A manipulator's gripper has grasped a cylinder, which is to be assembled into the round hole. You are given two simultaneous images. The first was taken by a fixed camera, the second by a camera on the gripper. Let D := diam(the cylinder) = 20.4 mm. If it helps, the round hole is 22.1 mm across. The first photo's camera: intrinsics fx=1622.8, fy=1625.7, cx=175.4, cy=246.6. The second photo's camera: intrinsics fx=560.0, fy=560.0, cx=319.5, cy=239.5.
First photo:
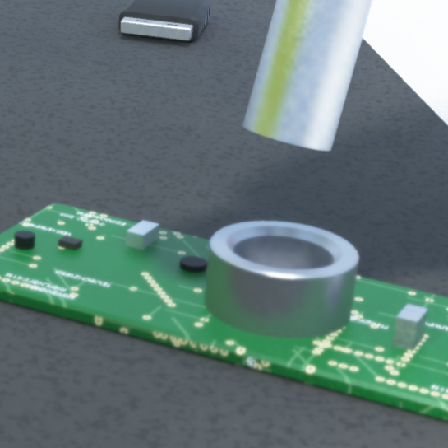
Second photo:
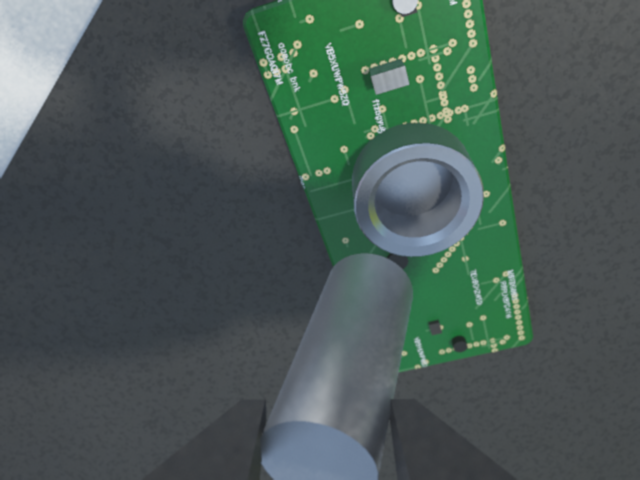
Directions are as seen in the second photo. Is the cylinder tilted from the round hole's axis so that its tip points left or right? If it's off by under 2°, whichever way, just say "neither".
right
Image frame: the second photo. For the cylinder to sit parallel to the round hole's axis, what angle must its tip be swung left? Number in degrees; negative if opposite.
14
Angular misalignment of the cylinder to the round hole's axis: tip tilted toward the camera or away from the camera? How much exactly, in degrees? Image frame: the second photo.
away, 4°
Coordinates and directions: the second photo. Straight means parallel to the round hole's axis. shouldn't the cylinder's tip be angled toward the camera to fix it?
yes
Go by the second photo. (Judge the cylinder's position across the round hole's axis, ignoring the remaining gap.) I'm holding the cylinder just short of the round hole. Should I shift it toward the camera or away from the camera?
I should shift it toward the camera.
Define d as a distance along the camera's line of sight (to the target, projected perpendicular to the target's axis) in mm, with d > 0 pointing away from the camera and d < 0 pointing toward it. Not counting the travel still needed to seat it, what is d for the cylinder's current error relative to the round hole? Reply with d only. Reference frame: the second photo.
9.1
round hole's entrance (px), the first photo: [284, 247]
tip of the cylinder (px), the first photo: [286, 137]
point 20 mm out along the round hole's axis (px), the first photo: [294, 160]
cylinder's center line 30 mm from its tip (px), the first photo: [323, 6]
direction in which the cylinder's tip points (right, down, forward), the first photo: [-0.25, 0.95, 0.19]
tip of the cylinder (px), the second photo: [369, 290]
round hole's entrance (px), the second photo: [418, 204]
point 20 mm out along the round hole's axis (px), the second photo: [431, 248]
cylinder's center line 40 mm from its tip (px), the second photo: [329, 422]
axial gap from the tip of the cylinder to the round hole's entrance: 19.2 mm
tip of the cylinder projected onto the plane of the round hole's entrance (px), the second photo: [364, 245]
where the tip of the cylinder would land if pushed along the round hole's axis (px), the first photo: [277, 217]
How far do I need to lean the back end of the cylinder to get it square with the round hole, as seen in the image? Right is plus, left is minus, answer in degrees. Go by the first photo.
-9°
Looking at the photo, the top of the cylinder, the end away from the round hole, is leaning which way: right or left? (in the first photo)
right
